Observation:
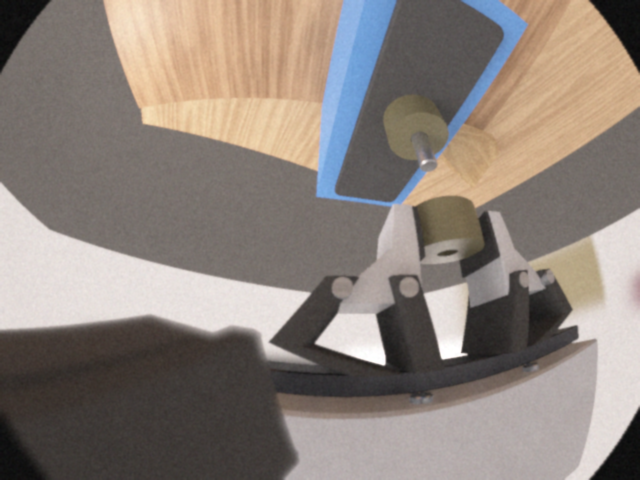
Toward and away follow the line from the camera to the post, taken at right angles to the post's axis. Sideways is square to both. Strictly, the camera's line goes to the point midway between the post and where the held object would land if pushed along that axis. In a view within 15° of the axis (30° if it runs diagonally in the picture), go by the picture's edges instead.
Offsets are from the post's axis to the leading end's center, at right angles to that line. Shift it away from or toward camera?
Toward
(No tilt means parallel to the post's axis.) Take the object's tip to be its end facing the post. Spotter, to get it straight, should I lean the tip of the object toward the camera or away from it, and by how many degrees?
Away from the camera, 2.5°
